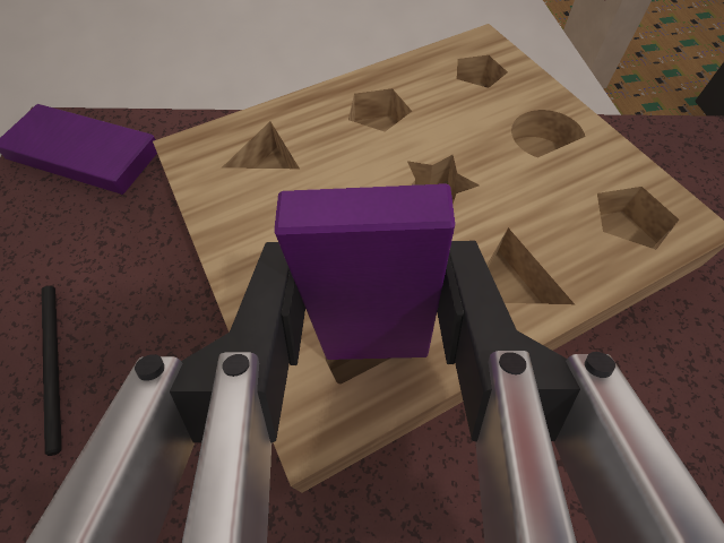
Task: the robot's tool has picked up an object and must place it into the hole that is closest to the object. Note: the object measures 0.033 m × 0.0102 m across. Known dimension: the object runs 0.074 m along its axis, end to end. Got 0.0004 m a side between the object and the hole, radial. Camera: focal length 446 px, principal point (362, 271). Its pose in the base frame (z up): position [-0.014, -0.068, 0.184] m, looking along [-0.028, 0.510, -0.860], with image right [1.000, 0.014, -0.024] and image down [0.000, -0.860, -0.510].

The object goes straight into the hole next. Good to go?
Not yet. Swing the object's top 2 degrees to the right, pivoting on its bottom. Roll it 28 degrees anticlockwise, as seen from its top. Then guide it straight in.
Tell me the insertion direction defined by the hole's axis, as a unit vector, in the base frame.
[0.00, 0.00, -1.00]
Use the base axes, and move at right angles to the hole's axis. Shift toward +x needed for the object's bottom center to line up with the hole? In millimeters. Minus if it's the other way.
0.0
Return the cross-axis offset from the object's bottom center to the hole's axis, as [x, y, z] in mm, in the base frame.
[0.0, 0.1, 0.0]
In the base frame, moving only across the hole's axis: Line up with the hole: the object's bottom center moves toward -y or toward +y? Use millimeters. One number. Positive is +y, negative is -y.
0.1
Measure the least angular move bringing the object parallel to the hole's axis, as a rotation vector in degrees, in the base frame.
[-1, 2, 0]
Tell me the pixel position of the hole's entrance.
(376, 347)
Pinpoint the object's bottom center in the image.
(376, 344)
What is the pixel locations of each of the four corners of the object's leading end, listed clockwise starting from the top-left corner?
(329, 333), (423, 331), (425, 355), (328, 357)
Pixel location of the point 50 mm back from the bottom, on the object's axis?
(369, 268)
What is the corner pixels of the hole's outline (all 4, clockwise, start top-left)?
(323, 356), (411, 312), (428, 338), (338, 385)
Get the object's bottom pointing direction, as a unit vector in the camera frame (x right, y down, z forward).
[0.06, 0.49, 0.87]
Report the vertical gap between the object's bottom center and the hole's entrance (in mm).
2.9 mm
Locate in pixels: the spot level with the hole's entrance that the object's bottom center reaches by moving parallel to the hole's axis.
(376, 347)
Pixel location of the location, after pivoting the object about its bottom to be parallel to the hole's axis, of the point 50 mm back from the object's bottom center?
(377, 264)
